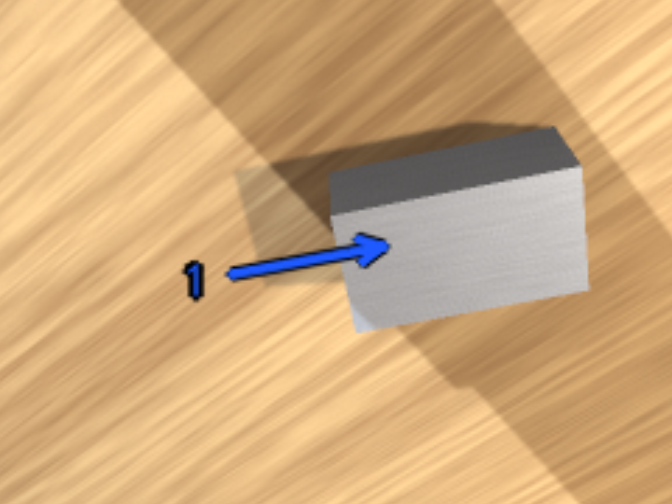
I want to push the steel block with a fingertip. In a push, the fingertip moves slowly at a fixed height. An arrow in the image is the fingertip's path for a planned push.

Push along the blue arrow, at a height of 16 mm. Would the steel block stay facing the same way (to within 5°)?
Yes

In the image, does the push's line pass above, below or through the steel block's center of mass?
Through it

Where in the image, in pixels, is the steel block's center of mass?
(455, 229)

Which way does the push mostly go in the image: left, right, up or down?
right
